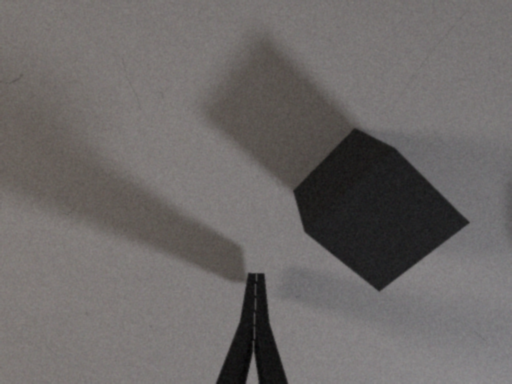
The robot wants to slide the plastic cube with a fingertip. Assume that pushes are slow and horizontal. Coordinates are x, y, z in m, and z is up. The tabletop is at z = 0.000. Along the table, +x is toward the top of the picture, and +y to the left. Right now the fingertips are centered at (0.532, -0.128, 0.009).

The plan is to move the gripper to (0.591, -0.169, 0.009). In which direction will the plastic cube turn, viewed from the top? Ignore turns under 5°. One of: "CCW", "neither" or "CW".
CW

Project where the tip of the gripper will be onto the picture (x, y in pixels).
(352, 179)
